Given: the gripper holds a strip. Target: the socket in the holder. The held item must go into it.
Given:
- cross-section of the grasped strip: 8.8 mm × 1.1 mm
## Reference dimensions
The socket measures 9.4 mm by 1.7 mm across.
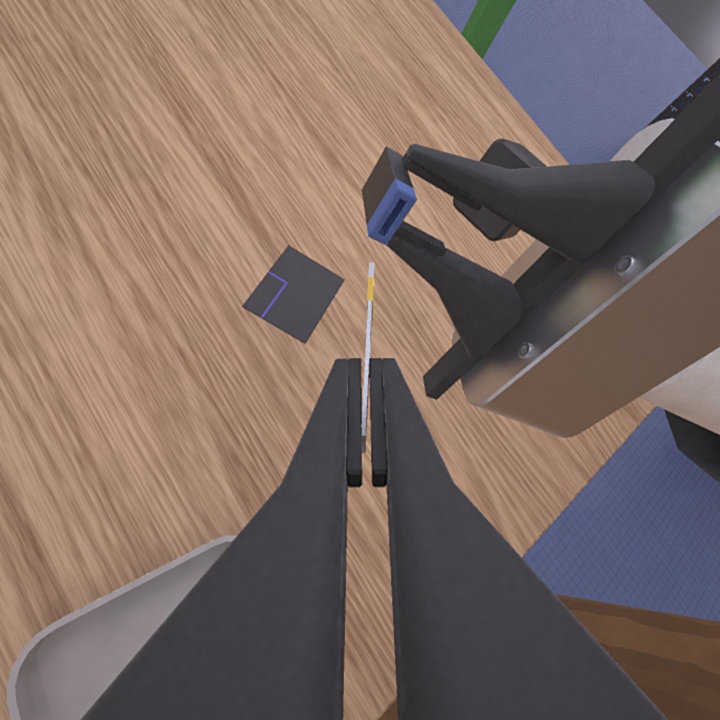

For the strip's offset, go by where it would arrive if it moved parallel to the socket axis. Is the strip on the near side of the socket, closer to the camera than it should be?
No
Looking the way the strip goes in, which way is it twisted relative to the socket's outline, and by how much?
Counterclockwise, 30°
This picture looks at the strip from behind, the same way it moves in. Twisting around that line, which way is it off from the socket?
Counterclockwise.
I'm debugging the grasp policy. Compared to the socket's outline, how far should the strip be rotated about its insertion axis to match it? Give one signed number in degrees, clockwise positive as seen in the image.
30°
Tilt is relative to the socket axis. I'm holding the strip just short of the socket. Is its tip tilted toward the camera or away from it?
Toward the camera.
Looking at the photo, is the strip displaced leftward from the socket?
Yes
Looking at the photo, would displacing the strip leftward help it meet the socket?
No
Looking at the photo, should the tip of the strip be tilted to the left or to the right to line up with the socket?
To the left.
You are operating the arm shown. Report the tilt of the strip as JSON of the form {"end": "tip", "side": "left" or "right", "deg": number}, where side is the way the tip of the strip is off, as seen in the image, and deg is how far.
{"end": "tip", "side": "right", "deg": 9}
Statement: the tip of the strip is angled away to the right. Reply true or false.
true
